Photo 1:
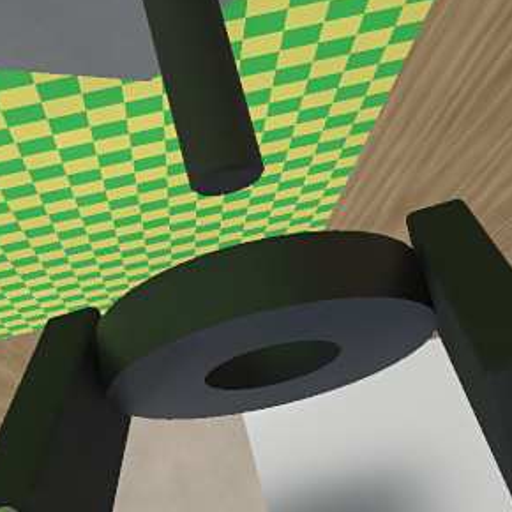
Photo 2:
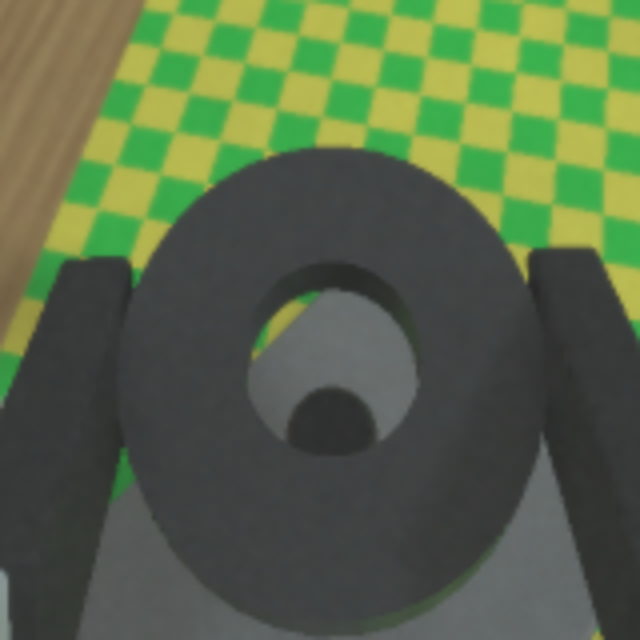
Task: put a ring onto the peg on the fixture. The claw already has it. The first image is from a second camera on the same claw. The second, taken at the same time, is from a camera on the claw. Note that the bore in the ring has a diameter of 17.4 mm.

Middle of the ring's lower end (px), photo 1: (257, 305)
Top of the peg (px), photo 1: (228, 183)
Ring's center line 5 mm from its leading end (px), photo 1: (266, 342)
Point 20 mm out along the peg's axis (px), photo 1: (266, 325)
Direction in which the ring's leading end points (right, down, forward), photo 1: [-0.21, -0.91, 0.35]
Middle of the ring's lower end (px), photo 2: (332, 380)
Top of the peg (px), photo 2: (331, 431)
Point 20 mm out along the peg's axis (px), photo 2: (330, 344)
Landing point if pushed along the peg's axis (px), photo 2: (333, 455)
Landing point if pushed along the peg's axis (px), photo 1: (224, 178)
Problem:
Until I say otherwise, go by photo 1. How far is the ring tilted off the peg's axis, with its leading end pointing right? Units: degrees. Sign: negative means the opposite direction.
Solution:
+1
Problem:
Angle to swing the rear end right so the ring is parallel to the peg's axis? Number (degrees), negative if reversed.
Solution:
+1
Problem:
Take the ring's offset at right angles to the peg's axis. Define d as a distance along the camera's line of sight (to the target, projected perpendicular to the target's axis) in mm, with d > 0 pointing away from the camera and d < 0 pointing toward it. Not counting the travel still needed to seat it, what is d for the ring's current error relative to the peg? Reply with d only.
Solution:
-2
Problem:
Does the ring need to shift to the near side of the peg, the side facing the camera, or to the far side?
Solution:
far
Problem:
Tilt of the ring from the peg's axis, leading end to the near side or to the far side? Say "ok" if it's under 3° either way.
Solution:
Far side
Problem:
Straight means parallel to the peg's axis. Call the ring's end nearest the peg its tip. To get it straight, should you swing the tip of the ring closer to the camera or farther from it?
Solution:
closer
